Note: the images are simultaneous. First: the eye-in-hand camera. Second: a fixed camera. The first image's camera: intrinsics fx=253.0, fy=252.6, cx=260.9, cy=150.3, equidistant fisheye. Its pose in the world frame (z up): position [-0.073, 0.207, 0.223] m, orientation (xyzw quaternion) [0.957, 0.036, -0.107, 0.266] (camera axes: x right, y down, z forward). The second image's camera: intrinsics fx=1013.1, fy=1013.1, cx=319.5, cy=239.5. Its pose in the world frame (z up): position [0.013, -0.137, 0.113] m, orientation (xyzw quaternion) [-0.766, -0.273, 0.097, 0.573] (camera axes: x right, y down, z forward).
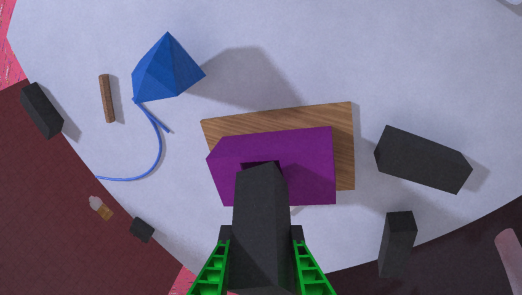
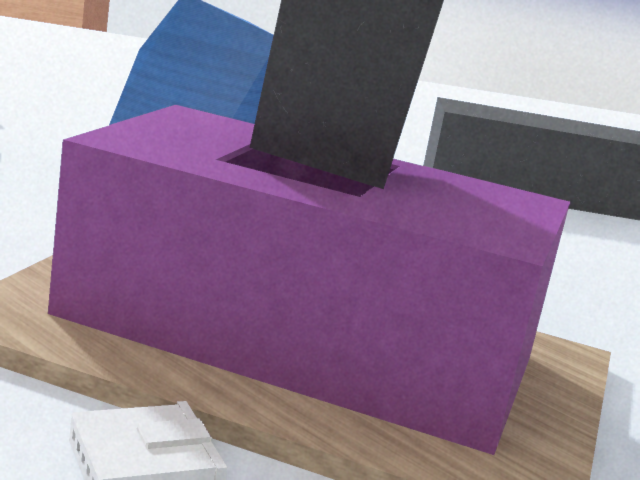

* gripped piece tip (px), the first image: (262, 178)
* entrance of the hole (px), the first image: (263, 178)
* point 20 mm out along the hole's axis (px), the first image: (258, 193)
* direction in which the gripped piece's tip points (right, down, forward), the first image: [0.00, -0.70, 0.72]
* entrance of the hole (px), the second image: (312, 163)
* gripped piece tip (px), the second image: (330, 134)
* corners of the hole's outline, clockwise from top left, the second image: (220, 159), (273, 135), (395, 166), (357, 195)
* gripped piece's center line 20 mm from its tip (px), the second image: (349, 64)
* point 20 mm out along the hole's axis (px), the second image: (325, 83)
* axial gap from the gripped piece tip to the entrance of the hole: 0.7 cm
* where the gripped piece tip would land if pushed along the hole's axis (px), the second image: (325, 161)
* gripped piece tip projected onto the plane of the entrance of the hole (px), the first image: (264, 174)
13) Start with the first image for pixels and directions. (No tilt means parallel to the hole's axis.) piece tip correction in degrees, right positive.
16
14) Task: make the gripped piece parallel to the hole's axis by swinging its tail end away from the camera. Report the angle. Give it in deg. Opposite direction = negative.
-10
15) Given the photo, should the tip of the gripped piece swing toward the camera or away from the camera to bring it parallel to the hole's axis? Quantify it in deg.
10 deg away
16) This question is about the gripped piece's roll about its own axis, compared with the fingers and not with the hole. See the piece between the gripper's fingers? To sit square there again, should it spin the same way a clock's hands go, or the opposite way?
It should spin the same way as a clock's hands, by 25°.
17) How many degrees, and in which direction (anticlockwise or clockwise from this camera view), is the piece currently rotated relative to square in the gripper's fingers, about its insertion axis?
25°, anticlockwise
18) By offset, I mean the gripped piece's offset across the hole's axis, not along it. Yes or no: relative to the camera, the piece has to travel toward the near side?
No
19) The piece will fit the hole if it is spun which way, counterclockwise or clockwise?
clockwise
